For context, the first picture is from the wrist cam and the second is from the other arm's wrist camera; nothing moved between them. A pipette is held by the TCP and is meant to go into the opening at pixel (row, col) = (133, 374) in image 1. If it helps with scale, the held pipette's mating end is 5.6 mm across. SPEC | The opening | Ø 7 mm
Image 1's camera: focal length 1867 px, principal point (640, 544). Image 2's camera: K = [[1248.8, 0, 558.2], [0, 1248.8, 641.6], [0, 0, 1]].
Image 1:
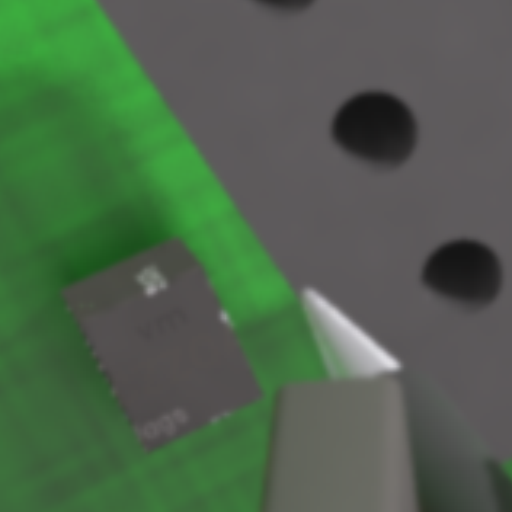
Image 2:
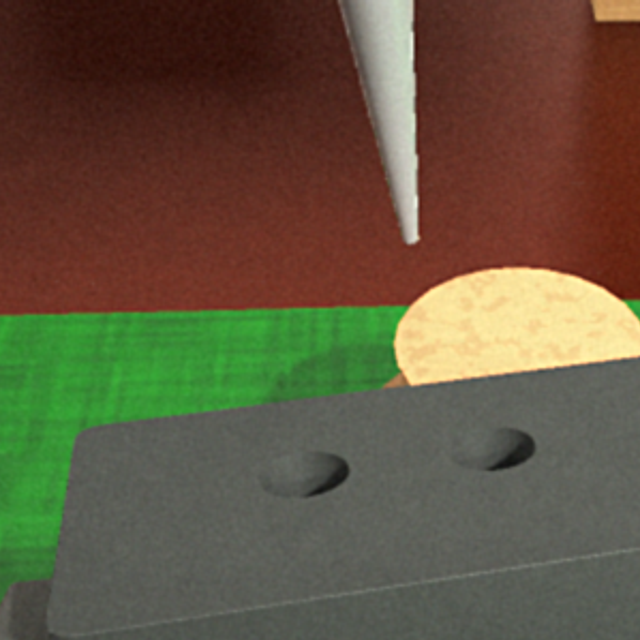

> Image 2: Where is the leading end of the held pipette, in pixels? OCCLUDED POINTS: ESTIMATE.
(410, 239)
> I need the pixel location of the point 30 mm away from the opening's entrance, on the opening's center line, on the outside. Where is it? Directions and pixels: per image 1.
(420, 283)
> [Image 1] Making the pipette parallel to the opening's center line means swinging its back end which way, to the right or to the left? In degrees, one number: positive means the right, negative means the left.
-11
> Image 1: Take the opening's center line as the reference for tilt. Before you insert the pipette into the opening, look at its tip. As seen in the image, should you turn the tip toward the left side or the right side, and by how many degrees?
The right side, 11 degrees
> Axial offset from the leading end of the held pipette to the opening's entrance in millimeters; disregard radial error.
13.6 mm
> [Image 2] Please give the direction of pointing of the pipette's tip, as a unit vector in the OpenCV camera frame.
[0.04, 0.66, 0.75]
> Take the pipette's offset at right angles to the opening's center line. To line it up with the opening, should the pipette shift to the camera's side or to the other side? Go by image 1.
the camera's side
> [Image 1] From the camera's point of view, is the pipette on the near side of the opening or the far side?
The far side.
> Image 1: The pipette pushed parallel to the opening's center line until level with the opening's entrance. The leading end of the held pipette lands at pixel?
(295, 229)
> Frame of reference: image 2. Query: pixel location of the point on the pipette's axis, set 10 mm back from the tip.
(392, 112)
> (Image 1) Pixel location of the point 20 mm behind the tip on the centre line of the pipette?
(383, 403)
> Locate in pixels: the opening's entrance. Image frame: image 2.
(491, 448)
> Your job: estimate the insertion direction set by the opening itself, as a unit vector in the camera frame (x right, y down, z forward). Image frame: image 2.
[0.03, 0.79, 0.62]
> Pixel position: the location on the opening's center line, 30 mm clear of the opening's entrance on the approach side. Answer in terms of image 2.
(462, 30)
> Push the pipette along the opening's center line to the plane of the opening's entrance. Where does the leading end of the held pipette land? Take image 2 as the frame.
(427, 399)
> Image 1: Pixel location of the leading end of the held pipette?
(307, 297)
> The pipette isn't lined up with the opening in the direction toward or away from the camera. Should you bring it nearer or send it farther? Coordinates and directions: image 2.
Nearer
